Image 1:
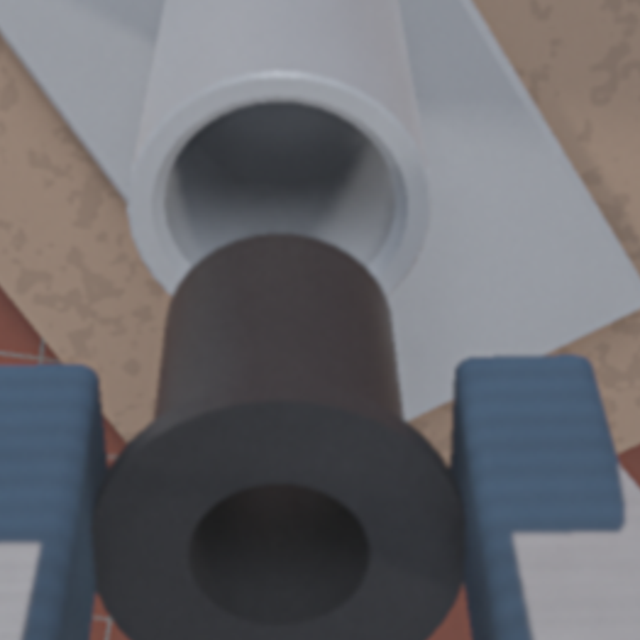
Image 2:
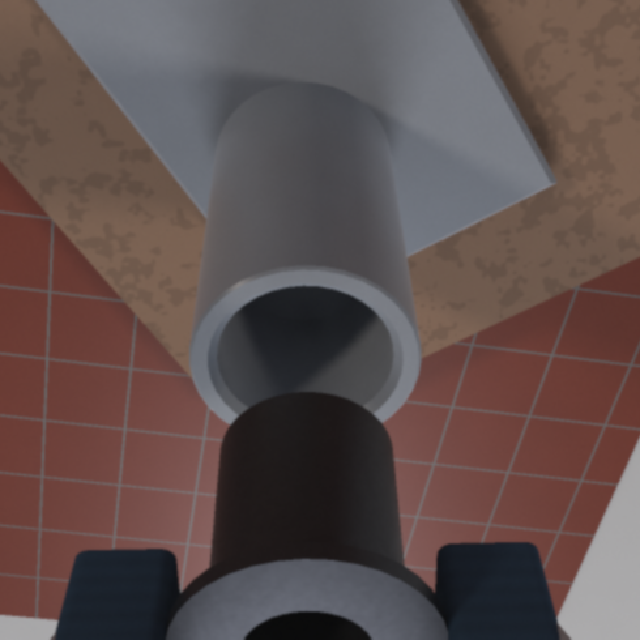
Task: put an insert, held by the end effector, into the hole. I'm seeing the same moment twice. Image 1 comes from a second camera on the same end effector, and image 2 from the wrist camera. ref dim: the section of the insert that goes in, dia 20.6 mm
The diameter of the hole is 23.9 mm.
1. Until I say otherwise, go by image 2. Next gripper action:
It's lined up and straight, so push it straight in.
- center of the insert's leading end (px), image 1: (278, 330)
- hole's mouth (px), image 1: (279, 210)
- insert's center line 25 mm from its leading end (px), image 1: (279, 536)
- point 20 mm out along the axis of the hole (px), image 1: (278, 330)
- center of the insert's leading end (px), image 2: (306, 457)
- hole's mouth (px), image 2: (305, 363)
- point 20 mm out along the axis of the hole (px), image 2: (306, 471)
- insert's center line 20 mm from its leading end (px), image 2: (307, 596)
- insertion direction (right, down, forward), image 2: [-0.02, -0.55, 0.83]
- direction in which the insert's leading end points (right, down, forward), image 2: [-0.01, -0.55, 0.83]
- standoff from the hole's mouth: 0.0187 m
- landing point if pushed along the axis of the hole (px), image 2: (305, 357)
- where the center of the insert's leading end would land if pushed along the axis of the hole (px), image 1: (279, 219)
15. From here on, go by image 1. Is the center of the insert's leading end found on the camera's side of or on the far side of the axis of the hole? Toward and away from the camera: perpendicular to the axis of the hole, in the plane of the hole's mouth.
far side
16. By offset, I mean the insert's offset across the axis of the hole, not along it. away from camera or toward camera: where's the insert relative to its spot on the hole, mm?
away from camera, 1.0 mm
